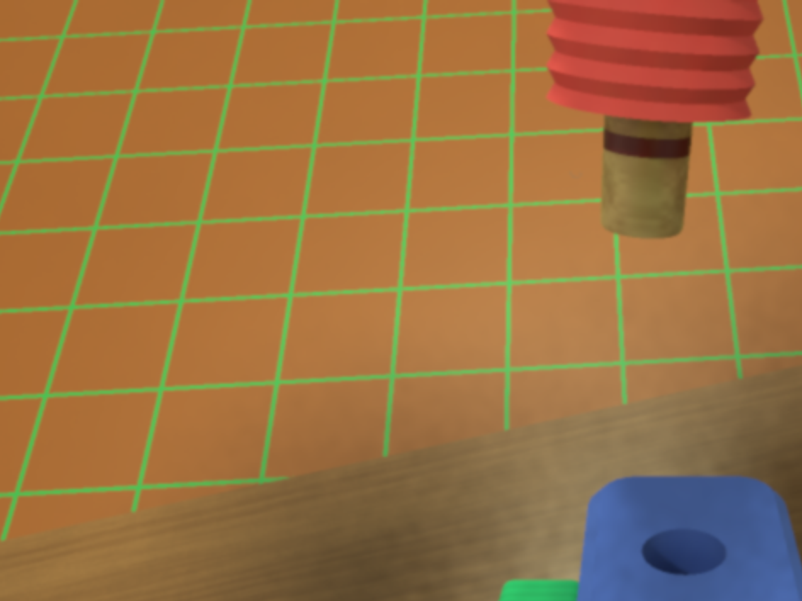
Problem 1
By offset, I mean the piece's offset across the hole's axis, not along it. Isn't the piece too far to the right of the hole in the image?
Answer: No

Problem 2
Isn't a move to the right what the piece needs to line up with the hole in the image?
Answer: Yes

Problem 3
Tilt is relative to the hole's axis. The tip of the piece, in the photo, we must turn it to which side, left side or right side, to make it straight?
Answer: right

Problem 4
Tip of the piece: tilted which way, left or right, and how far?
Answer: 4° to the left

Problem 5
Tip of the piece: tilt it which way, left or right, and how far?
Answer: 4° to the right

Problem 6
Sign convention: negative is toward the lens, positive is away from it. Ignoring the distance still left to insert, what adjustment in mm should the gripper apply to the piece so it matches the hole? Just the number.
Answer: -10.9
